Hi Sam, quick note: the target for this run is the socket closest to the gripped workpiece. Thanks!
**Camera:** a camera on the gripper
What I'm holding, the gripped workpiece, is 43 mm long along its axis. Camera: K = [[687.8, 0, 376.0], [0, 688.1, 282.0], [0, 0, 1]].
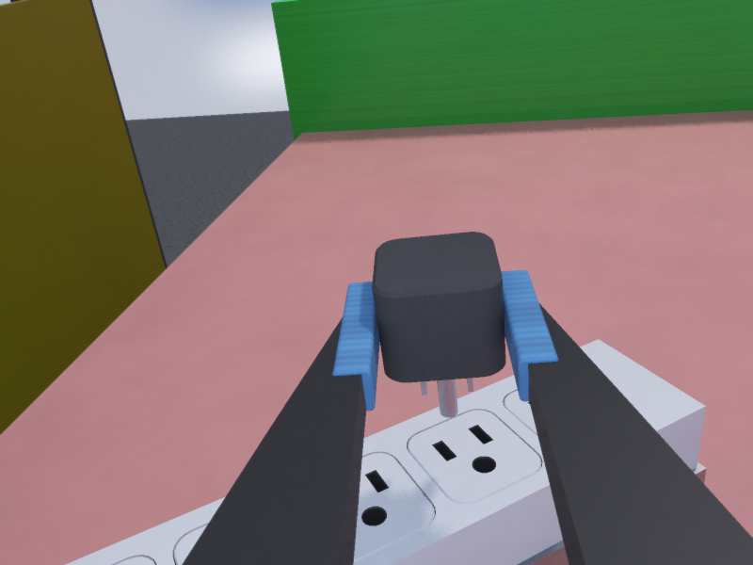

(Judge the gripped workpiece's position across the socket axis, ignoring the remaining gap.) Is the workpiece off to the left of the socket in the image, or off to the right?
It's off to the left.
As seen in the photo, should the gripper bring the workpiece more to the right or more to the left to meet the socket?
It should bring it more to the right.
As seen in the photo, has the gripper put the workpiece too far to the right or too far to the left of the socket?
It has put it too far to the left.
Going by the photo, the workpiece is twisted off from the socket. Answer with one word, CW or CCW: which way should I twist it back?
CCW
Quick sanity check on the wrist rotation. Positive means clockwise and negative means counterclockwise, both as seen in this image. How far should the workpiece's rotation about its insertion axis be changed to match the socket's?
-29°
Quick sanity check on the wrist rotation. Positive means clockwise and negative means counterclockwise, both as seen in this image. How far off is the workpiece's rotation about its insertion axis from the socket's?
29°
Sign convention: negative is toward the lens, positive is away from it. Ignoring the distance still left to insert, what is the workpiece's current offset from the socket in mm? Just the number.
-3
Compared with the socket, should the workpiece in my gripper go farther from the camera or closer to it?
It should go farther from the camera.
